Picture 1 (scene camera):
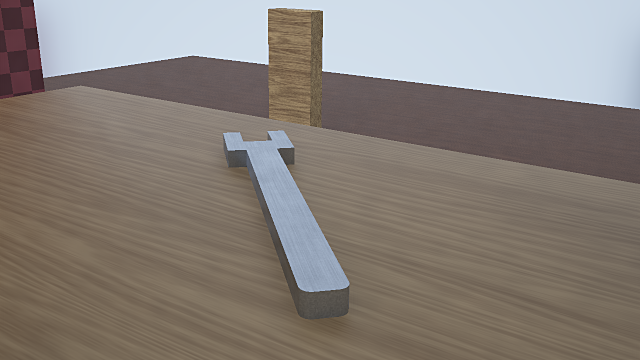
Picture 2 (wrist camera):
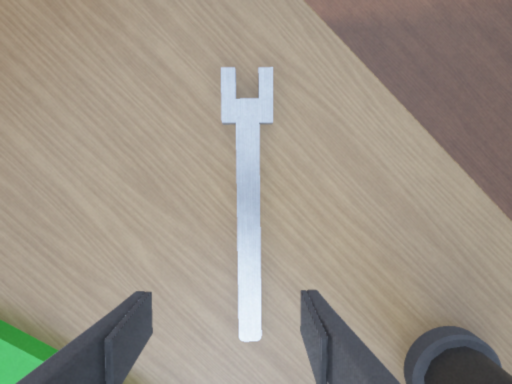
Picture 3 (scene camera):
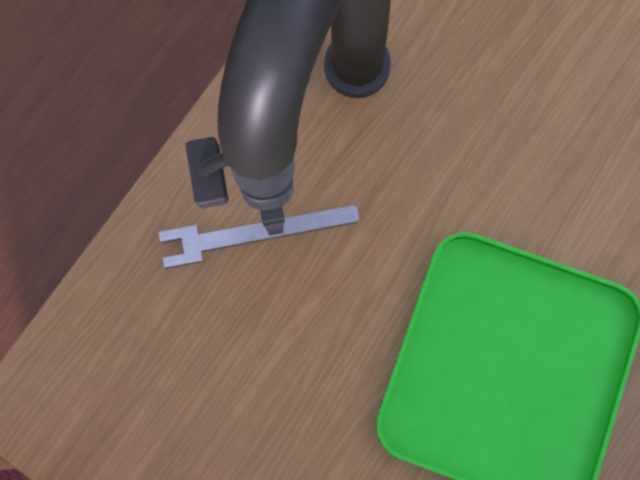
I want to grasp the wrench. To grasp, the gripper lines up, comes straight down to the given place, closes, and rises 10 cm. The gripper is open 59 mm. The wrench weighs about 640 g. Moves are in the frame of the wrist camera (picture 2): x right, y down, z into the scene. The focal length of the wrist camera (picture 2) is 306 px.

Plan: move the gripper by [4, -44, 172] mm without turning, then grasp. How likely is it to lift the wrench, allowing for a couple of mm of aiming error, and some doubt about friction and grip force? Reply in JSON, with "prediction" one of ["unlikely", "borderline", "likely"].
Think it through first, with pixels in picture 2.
Open fingertips: [217, 195] and [278, 195]
Their height above the table: 6 mm
Way in: clear.
The fingers overlap it by 7 mm from their tips.
Width at the pads: 21 mm
Once gripped, the pads press on it head-on.
Weight: about 640 g
Center of mass: [248, 195], 1 mm horizontally from the middle of where it's gripped
The pads can hold that.
Answer: {"prediction": "likely"}

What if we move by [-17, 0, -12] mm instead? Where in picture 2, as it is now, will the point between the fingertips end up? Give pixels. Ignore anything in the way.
[177, 324]

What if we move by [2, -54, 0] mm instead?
[230, 177]

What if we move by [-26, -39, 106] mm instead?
[205, 204]

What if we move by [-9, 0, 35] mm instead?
[215, 284]

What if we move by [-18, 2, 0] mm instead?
[182, 315]

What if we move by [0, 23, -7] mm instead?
[224, 378]
